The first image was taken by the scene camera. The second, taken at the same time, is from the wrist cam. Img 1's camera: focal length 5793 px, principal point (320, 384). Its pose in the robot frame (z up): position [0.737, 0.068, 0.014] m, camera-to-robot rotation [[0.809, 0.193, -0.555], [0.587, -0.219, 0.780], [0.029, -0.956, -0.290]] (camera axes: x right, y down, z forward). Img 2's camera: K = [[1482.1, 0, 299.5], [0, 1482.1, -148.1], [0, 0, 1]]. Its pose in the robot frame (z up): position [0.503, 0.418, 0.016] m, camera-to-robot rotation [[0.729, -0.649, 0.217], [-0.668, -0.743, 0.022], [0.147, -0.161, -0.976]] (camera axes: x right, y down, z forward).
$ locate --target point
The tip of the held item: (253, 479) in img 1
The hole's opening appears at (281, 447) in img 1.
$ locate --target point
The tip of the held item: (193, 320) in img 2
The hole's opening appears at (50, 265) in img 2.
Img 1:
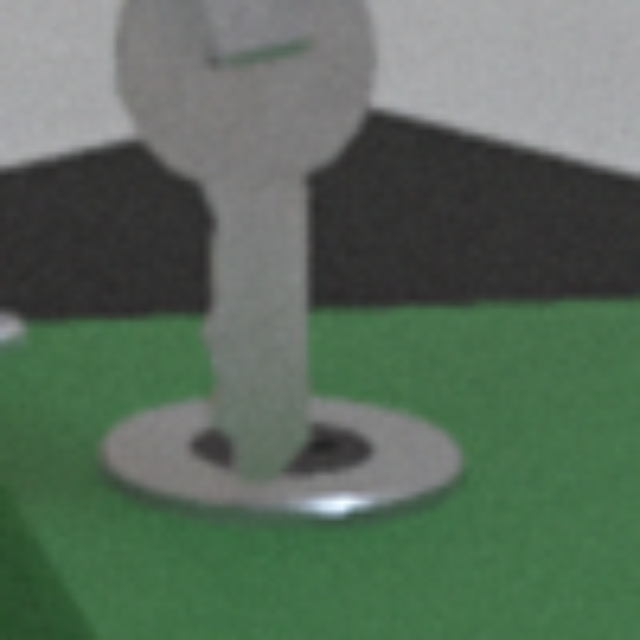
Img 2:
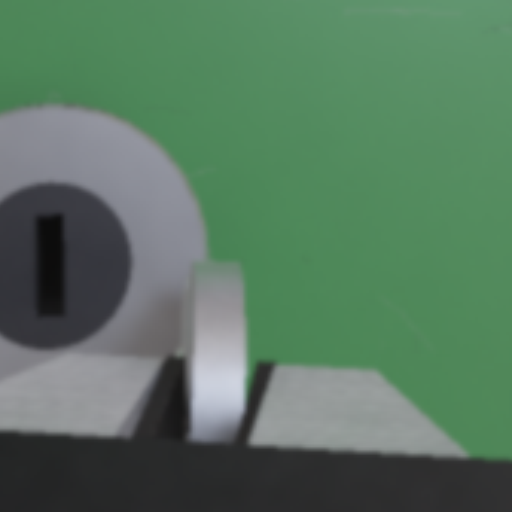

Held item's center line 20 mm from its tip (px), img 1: (248, 215)
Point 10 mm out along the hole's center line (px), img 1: (285, 321)
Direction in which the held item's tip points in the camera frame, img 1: [0.02, 0.97, 0.26]
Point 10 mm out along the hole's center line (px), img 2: (48, 279)
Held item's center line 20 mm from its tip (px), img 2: (202, 370)
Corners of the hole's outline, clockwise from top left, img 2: (35, 214), (64, 213), (65, 316), (35, 317)
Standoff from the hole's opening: 0.0016 m
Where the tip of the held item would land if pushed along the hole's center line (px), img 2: (191, 317)
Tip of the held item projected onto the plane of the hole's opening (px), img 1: (253, 499)

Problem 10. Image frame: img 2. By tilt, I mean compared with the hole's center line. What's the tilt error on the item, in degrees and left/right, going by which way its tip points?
2.5° right

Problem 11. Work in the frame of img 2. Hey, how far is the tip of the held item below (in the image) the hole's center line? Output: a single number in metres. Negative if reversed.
0.0046

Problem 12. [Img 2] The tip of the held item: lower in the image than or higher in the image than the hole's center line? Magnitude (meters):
0.0046 m lower

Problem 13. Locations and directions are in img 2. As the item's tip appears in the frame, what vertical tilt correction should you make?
Tip tilted down

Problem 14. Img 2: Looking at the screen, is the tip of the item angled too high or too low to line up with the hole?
Too high

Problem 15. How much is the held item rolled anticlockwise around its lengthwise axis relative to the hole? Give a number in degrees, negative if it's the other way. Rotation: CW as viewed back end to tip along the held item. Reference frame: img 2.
-4.3

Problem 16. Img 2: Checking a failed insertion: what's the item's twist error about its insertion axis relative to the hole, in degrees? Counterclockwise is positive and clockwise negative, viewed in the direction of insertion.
-4.3°

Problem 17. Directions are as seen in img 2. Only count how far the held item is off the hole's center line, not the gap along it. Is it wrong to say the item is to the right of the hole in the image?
No

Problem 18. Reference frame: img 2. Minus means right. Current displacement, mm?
-12.3 mm

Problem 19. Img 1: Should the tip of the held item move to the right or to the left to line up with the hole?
Right

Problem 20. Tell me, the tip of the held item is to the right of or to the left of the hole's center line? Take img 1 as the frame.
Left
